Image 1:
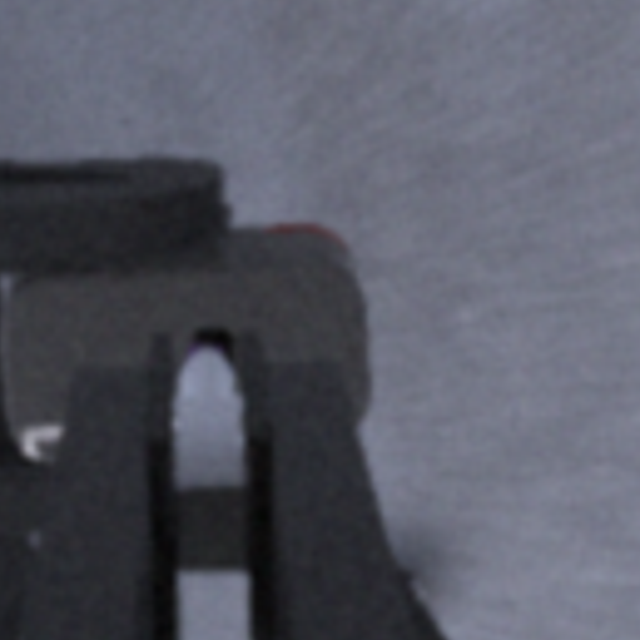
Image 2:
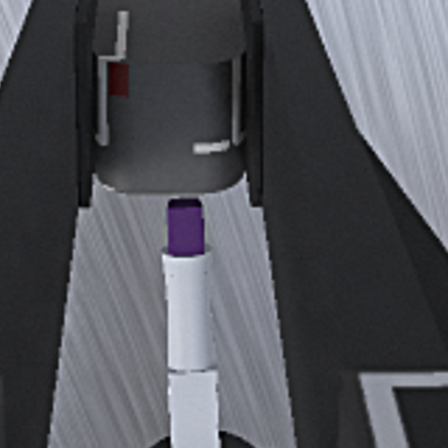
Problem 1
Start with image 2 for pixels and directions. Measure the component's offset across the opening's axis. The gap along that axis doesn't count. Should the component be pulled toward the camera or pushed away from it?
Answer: pushed
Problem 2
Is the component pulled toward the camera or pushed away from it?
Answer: pulled
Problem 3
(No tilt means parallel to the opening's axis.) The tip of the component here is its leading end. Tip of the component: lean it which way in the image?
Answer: Right
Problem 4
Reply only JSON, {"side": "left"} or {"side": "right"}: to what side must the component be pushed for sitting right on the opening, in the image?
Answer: {"side": "left"}
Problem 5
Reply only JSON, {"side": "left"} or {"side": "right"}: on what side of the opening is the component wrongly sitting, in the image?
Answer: {"side": "right"}
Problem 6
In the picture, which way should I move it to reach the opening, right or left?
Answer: left
